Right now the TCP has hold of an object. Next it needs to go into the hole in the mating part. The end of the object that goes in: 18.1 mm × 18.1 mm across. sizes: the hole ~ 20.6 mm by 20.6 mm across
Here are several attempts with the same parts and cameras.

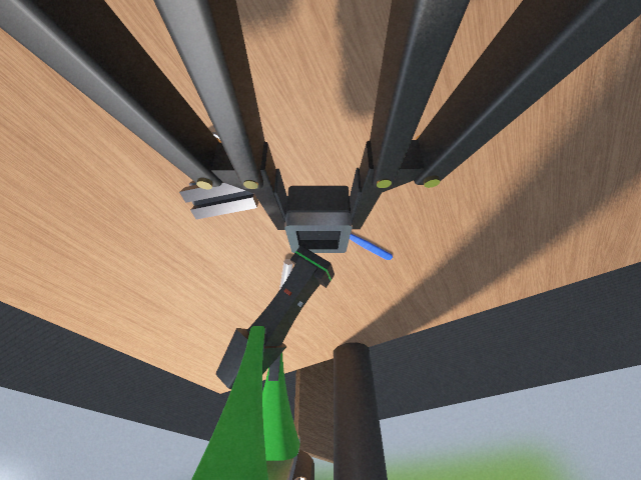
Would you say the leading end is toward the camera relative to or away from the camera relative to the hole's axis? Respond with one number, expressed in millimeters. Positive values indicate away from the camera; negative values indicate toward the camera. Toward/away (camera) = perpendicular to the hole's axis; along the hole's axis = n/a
8

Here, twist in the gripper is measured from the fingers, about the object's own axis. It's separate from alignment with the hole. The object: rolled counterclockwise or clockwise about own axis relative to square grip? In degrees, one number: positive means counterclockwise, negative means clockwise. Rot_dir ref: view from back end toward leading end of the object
6.1

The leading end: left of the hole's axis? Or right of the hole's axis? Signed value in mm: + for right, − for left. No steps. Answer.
0
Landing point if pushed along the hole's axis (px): (318, 247)
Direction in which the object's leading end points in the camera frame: [0.56, -0.78, 0.29]

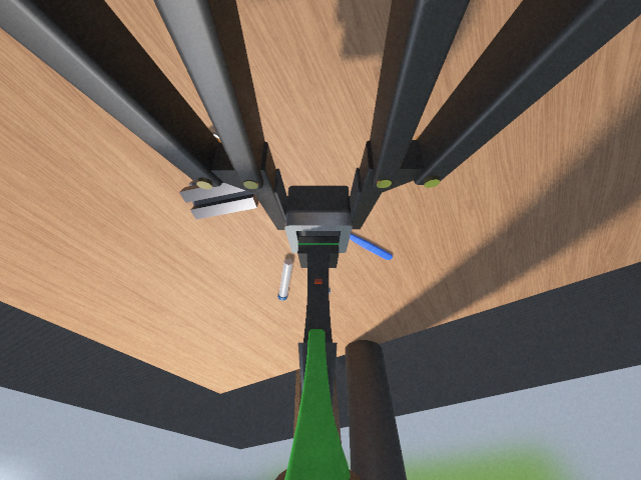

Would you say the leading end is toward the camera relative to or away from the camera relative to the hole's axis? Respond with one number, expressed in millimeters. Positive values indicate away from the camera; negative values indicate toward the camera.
0

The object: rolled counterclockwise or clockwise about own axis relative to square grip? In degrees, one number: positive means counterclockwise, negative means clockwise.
0.0

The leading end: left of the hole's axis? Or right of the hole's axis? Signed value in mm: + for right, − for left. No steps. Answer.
0
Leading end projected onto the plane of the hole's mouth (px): (318, 241)
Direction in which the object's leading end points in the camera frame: [0.01, -0.87, 0.49]

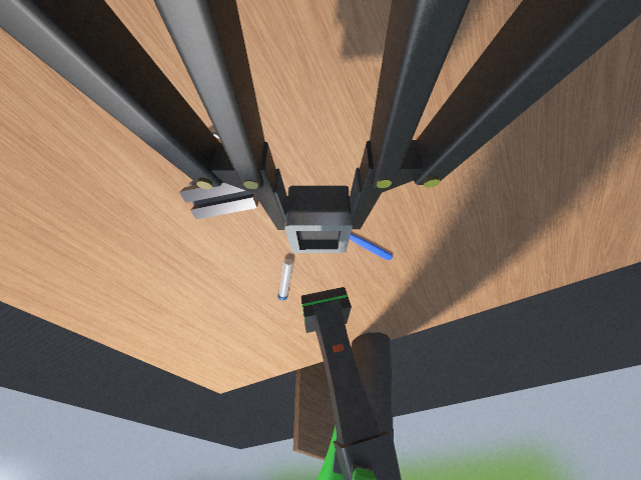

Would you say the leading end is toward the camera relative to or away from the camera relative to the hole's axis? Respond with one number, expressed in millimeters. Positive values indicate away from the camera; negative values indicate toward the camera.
0

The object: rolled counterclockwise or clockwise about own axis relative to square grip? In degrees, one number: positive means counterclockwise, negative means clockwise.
-7.2

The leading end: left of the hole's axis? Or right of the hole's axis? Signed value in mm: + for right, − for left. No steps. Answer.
2
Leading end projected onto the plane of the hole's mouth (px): (322, 241)
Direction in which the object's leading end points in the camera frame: [-0.22, -0.72, 0.66]

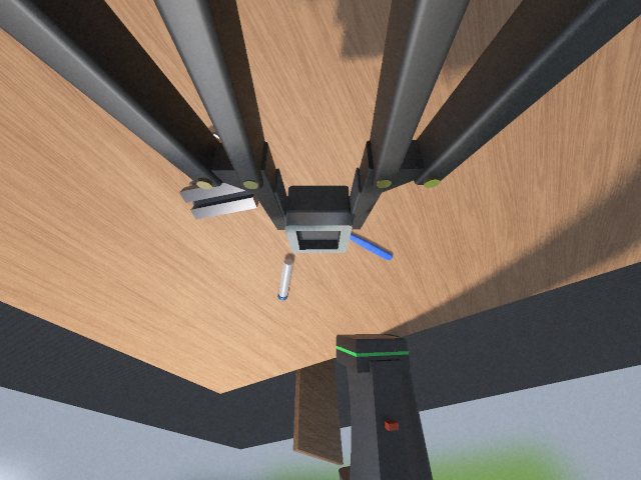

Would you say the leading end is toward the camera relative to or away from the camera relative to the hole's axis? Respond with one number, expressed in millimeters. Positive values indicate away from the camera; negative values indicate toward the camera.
-8

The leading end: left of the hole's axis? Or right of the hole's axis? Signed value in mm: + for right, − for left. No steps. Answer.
19
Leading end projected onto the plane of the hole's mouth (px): (357, 231)
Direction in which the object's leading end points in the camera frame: [0.00, -0.93, 0.37]

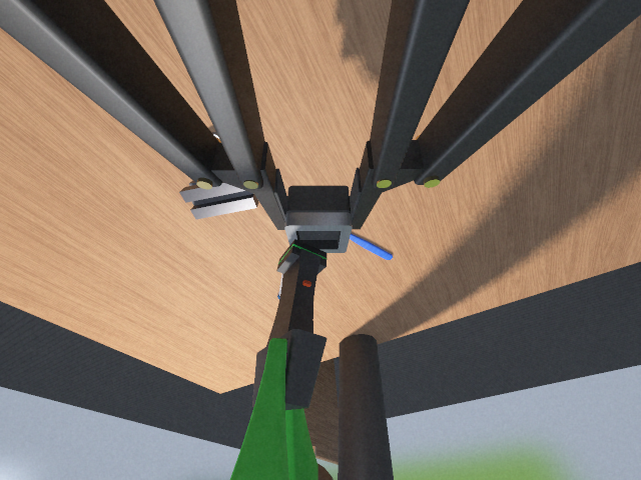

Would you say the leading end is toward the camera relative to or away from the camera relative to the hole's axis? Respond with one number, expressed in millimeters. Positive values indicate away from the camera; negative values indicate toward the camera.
7

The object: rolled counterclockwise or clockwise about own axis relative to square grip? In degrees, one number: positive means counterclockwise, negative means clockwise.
-29.4

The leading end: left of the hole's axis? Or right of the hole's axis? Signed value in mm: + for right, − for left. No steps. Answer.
-8
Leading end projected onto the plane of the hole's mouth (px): (303, 246)
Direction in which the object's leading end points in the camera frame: [0.09, -0.71, 0.70]

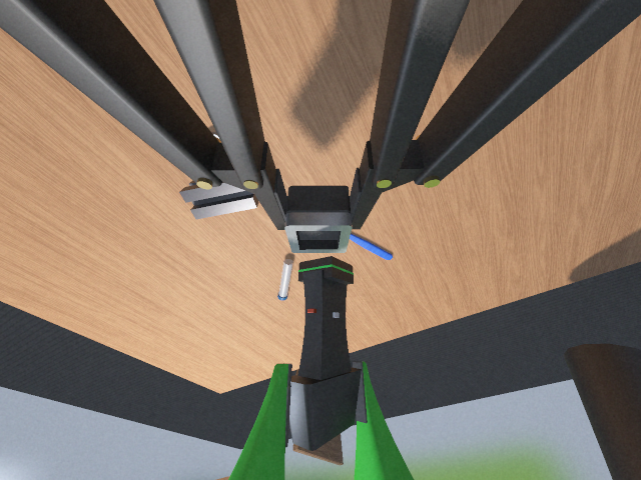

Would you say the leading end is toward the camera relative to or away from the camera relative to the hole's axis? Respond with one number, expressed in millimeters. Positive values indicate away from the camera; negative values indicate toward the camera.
0

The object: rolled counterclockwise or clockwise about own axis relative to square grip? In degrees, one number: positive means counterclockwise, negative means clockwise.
-11.1

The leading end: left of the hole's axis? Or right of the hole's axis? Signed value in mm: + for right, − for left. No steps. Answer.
4
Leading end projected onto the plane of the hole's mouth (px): (326, 241)
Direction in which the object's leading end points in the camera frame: [0.02, -0.91, 0.41]
